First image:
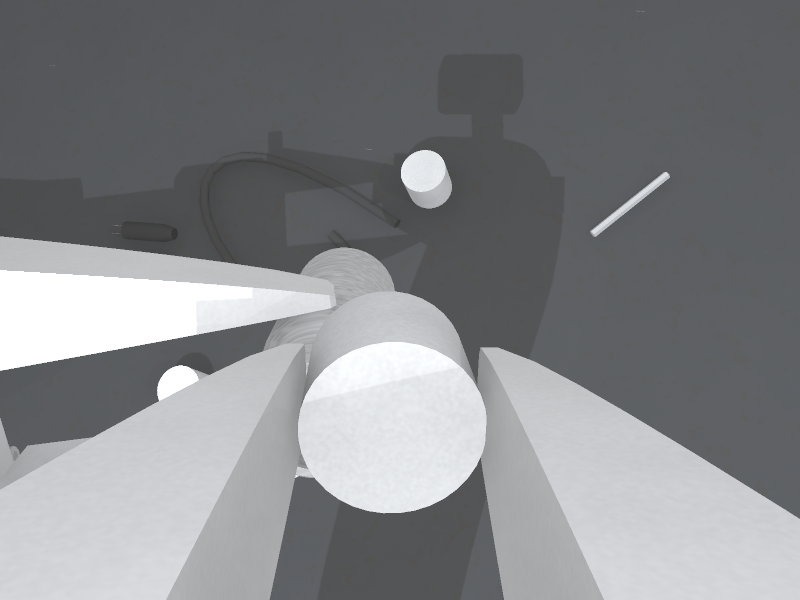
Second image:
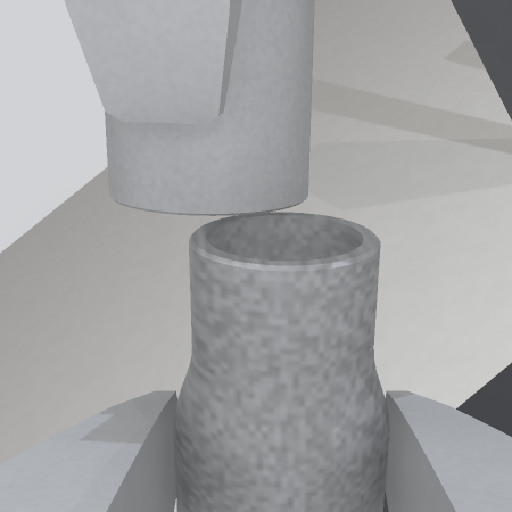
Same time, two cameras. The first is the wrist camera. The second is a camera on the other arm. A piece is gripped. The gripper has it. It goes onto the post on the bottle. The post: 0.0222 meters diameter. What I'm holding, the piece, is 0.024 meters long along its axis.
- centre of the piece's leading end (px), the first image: [387, 364]
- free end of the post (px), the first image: [314, 423]
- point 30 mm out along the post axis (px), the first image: [290, 524]
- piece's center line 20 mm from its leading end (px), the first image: [391, 417]
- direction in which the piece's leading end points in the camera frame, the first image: [-0.05, -0.29, 0.95]
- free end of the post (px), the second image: [284, 236]
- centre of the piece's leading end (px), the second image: [209, 194]
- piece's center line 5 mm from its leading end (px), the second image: [209, 155]
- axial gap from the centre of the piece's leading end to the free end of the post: 1.3 mm
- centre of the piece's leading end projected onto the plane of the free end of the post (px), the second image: [209, 204]
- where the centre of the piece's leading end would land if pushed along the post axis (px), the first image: [387, 361]

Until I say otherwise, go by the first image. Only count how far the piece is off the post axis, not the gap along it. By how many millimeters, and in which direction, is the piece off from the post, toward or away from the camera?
13.3 mm toward the camera

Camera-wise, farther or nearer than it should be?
Nearer

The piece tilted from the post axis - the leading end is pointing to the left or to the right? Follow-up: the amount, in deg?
left, 3°

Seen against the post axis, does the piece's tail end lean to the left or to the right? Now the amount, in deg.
right, 3°

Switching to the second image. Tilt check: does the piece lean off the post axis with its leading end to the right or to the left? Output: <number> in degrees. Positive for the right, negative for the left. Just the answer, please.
-1
